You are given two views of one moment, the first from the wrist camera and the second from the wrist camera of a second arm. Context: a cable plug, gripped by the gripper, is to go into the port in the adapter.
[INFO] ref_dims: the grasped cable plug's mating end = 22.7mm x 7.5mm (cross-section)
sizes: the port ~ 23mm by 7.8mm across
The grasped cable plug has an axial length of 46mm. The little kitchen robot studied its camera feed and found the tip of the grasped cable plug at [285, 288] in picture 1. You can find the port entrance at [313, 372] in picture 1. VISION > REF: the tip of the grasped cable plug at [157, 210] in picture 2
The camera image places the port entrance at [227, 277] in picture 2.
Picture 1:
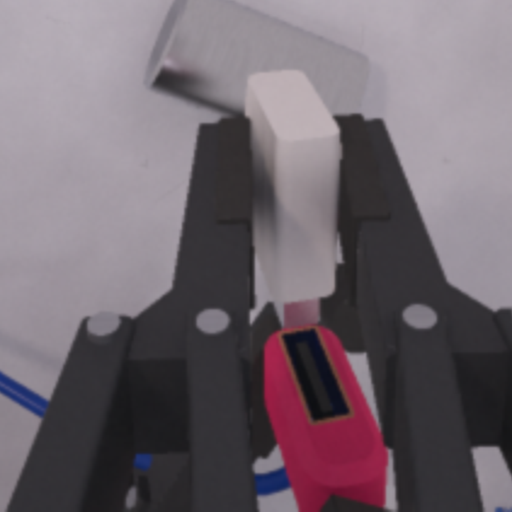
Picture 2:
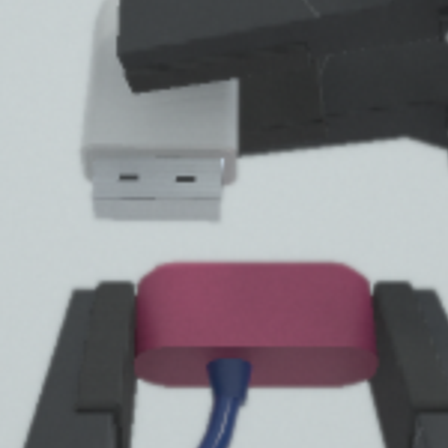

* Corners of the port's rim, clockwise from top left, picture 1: [280, 334], [315, 328], [351, 414], [312, 422]
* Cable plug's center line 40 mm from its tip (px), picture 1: [290, 127]
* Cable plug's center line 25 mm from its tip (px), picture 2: [162, 98]
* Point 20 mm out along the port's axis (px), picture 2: [226, 178]
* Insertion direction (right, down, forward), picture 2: [0.00, 0.79, -0.62]
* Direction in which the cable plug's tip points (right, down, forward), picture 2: [-0.02, 0.78, -0.63]
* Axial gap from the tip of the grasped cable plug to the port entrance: 12 mm
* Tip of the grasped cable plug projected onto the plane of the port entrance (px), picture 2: [155, 270]
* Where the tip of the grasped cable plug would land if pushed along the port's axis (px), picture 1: [285, 330]
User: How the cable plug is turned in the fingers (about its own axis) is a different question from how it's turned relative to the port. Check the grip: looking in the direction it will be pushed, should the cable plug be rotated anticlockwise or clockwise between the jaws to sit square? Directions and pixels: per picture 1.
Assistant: It should be rotated clockwise between the jaws.
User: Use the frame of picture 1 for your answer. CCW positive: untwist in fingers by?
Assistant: -13.1°
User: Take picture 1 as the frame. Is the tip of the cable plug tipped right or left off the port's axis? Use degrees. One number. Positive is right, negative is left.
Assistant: -1.1
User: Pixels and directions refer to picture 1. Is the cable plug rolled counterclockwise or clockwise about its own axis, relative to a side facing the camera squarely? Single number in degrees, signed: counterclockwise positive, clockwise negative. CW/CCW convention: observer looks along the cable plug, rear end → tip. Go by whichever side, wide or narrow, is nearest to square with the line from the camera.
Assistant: +17.3
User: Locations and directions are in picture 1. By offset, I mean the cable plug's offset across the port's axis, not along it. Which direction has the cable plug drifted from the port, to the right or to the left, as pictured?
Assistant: It has drifted to the left.
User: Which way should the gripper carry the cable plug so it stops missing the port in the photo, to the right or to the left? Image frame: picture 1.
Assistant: It should carry it to the right.
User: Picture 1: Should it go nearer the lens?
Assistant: Yes
